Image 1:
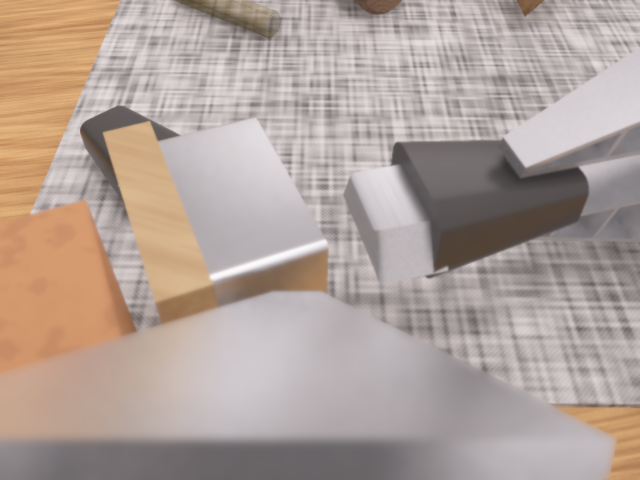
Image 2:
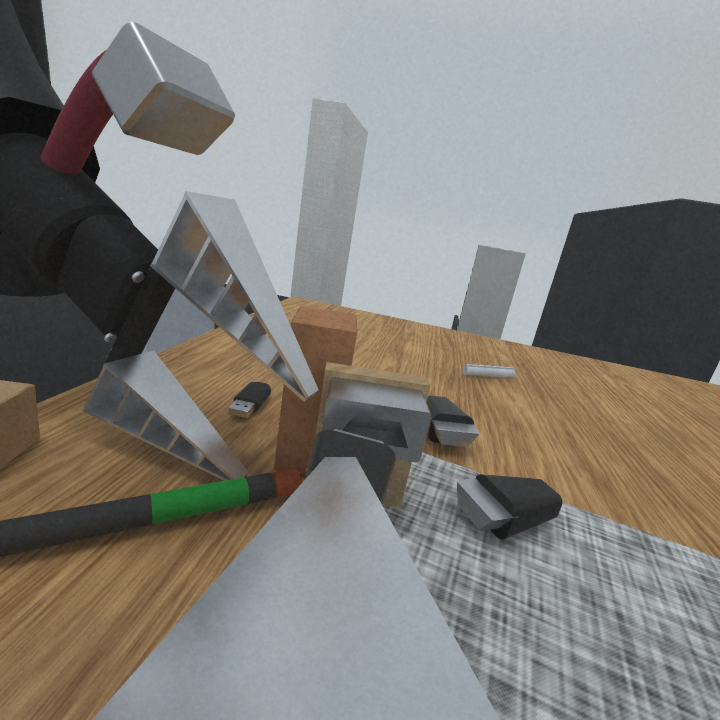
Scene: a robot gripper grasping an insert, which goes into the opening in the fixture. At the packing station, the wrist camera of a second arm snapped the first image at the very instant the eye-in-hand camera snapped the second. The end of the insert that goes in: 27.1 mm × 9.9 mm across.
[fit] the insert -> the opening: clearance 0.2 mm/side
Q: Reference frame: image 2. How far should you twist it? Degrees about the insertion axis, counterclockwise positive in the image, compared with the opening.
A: +3

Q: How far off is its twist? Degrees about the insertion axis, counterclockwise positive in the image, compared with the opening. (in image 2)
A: -3

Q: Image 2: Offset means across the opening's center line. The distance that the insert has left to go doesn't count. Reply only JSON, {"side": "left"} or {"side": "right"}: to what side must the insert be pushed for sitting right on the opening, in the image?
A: {"side": "right"}

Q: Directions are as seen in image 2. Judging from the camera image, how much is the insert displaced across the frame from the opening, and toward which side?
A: 7 mm toward the left

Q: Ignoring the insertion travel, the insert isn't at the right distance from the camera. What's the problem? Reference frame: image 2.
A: It's too close to the camera.

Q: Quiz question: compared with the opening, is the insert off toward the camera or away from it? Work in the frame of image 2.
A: Toward it

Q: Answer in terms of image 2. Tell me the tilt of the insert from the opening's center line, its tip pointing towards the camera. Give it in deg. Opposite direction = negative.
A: -2

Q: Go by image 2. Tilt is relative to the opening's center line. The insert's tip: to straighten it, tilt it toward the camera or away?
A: Toward, by 2°.

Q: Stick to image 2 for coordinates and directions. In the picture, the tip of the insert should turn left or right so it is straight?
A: left

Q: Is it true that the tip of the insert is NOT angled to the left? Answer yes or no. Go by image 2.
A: yes
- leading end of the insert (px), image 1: [360, 219]
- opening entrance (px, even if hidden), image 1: [289, 212]
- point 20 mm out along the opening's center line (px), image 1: [377, 185]
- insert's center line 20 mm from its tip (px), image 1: [453, 201]
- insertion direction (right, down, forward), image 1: [-0.92, 0.29, -0.26]
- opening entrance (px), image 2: [374, 431]
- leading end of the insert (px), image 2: [355, 446]
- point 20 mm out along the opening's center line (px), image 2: [377, 461]
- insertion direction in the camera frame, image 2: [0.00, -0.34, 0.94]
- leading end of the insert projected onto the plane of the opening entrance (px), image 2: [355, 428]
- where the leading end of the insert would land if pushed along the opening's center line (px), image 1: [302, 237]
